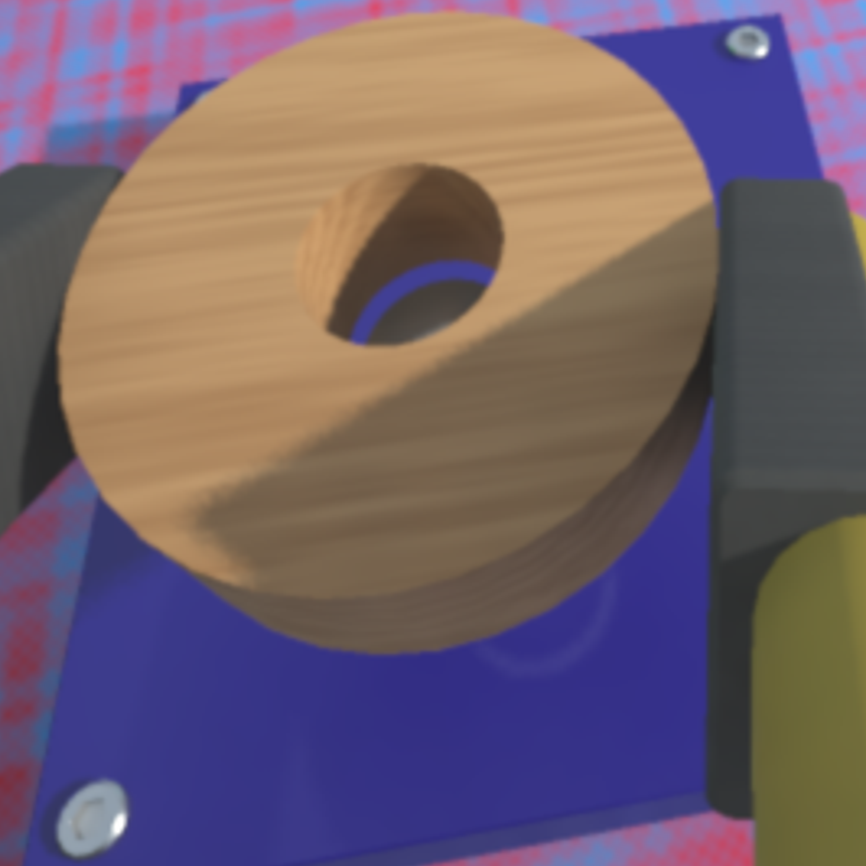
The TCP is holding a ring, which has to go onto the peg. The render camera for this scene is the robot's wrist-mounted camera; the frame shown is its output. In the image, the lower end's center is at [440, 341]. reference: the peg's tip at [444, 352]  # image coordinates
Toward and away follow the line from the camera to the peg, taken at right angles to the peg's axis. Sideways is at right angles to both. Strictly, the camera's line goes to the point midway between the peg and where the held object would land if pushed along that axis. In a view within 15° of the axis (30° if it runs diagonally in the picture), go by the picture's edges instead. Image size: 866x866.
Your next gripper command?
It's lined up and straight, so push it straight on.
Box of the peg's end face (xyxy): [361, 278, 525, 433]
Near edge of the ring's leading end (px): [555, 607]
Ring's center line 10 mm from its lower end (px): [412, 276]
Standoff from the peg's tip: 1.8 mm
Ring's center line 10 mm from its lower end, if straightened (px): [412, 276]
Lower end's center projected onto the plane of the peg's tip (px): [445, 352]
